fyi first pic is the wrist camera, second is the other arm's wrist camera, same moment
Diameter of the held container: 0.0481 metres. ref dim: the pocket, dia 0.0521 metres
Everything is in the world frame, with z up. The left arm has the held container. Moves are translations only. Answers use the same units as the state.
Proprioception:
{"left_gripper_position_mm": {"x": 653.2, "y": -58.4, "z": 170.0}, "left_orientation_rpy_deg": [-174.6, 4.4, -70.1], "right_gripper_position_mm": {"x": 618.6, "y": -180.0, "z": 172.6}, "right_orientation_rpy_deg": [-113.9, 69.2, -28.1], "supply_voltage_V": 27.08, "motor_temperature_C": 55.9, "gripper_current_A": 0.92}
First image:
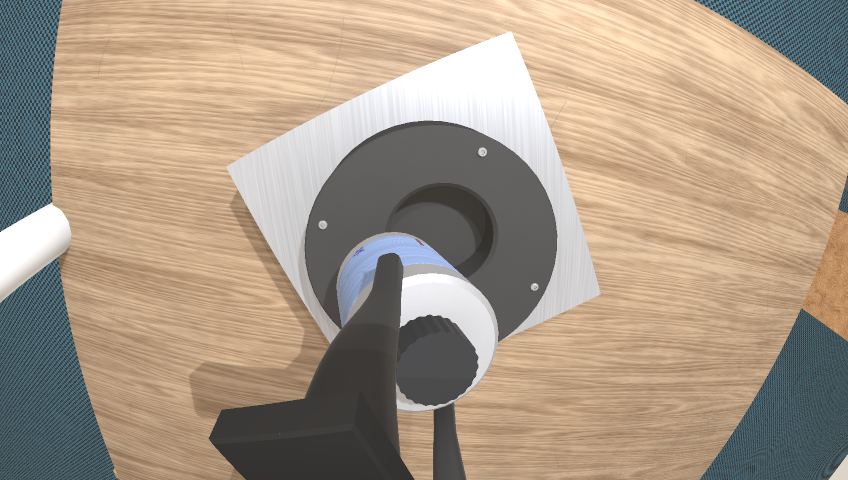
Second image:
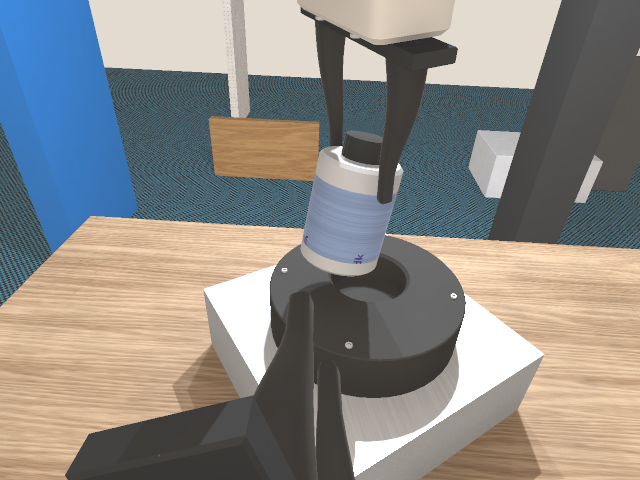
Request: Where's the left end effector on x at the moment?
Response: 653.2
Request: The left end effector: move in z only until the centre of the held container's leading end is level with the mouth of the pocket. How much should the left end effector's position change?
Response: {"x": 0.0, "y": 0.0, "z": -24.8}
